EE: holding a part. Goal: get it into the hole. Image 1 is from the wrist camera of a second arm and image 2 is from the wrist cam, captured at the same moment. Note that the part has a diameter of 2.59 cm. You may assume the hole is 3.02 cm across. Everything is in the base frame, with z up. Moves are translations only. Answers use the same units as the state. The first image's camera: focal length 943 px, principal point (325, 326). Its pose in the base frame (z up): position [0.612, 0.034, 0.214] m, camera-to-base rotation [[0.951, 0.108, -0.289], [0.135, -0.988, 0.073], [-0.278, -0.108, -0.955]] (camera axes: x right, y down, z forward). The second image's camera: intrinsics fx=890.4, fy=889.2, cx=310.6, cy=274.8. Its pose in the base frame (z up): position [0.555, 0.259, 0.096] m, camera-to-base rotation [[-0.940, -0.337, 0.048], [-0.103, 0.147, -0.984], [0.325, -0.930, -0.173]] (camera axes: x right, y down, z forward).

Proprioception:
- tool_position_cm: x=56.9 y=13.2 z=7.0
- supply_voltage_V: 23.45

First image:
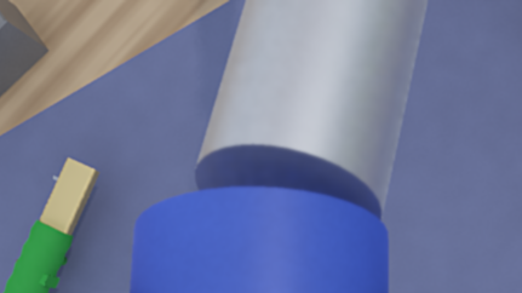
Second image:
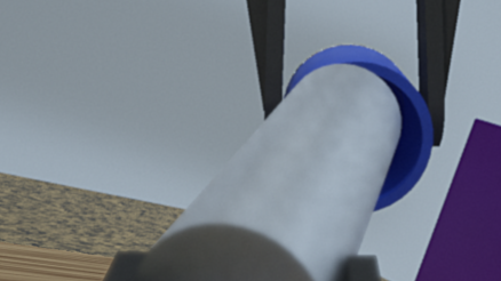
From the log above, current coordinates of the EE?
x=56.9 y=13.2 z=7.0
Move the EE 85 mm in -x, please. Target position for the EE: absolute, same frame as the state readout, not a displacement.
x=48.4 y=13.2 z=7.0
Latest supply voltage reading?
23.45 V
